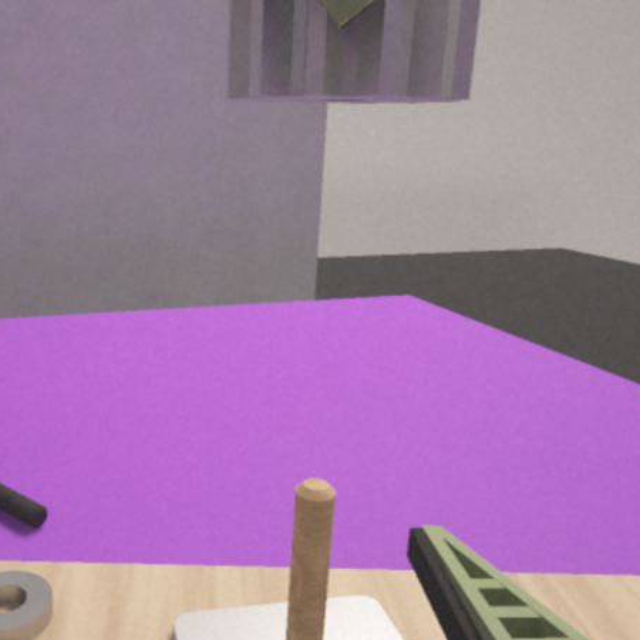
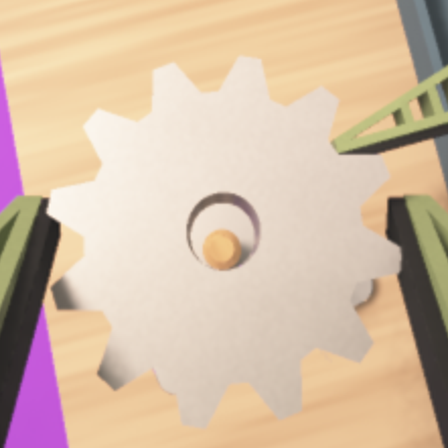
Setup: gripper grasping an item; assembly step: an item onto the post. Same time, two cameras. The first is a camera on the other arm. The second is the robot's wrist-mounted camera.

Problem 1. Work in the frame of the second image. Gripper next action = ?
It's lined up and straight, so slide it straight on.
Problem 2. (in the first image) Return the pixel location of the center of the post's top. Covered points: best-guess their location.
(315, 484)
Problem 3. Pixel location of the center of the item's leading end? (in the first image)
(343, 100)
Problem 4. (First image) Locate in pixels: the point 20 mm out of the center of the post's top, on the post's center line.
(323, 388)
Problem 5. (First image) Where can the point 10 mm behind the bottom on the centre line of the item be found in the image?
(348, 35)
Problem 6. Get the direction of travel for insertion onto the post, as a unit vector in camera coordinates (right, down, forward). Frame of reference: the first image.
[-0.02, 0.96, 0.29]
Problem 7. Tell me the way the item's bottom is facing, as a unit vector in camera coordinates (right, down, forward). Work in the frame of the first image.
[-0.01, 0.96, 0.29]
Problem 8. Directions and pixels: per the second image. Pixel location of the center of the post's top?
(221, 249)
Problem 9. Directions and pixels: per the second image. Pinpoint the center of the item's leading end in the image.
(222, 236)
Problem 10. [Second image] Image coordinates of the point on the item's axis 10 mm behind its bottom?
(223, 233)
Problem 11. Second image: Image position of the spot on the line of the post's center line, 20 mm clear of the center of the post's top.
(221, 246)
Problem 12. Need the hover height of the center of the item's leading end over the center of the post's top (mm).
71.4 mm
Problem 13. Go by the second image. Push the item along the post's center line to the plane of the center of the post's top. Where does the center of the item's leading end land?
(222, 249)
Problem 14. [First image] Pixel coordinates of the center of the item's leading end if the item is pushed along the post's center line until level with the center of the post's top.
(315, 484)
